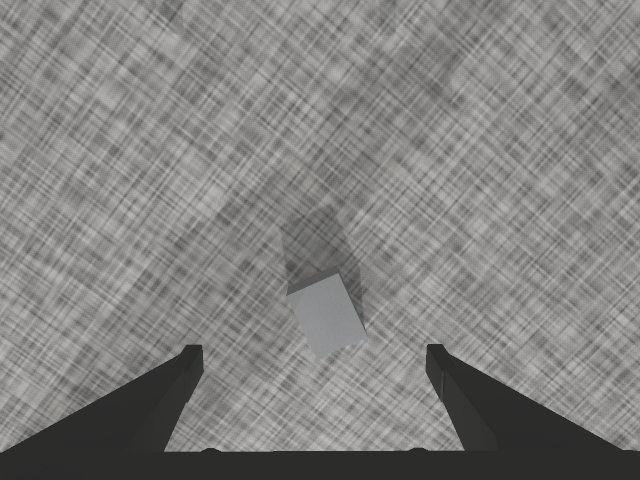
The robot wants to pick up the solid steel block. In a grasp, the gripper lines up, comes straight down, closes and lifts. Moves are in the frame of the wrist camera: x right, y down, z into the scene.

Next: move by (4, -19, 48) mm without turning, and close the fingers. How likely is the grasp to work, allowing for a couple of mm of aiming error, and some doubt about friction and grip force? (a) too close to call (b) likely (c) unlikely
a

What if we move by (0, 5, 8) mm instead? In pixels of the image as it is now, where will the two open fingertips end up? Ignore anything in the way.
(209, 366) and (420, 366)

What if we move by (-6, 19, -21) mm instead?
(163, 444) and (424, 443)
